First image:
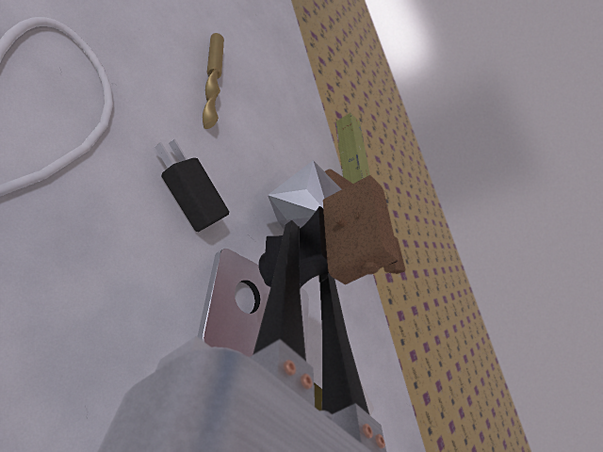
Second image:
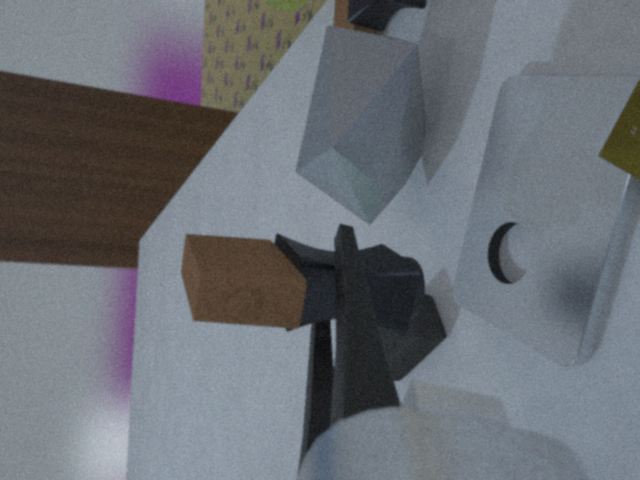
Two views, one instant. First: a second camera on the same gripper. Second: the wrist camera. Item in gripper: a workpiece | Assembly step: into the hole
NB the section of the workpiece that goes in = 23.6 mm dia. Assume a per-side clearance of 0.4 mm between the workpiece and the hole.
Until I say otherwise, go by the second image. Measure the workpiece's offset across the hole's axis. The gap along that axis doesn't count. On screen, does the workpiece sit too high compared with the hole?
No
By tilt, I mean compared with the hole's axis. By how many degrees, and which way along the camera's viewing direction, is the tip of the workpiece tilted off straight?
5.0° toward the camera
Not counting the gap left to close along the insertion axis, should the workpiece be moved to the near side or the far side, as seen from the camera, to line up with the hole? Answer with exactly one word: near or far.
near
